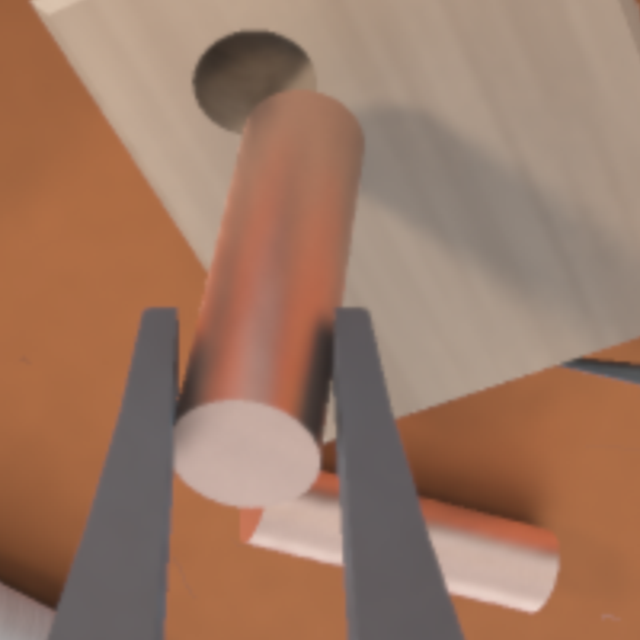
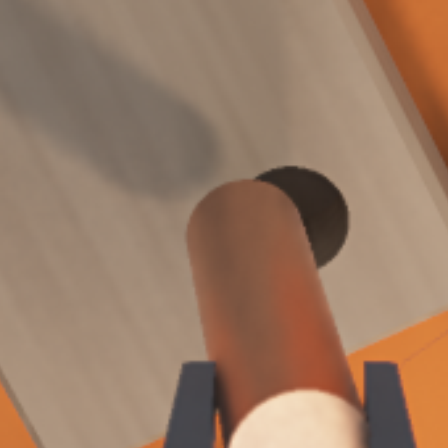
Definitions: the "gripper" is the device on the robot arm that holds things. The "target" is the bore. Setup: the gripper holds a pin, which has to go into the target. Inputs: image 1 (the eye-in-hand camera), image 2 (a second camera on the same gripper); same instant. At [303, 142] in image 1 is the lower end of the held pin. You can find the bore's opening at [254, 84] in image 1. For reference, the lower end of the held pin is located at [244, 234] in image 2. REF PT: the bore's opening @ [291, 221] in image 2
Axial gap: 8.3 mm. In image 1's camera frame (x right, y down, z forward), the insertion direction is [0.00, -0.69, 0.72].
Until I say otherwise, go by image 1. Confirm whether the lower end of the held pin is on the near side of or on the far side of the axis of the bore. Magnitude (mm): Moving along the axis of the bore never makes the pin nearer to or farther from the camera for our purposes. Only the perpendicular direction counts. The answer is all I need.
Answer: Far side, 2.2 mm
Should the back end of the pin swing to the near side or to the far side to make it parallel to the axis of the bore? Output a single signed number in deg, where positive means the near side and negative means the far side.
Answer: 0
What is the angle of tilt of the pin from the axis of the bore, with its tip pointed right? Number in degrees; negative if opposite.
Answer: 7
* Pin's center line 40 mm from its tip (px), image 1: [255, 392]
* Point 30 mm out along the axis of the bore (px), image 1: [254, 252]
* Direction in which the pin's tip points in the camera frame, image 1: [0.13, -0.68, 0.72]
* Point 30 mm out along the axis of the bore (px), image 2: [291, 341]
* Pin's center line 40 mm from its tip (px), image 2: [289, 413]
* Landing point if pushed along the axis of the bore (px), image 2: [246, 205]
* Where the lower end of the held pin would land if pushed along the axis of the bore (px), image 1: [302, 99]
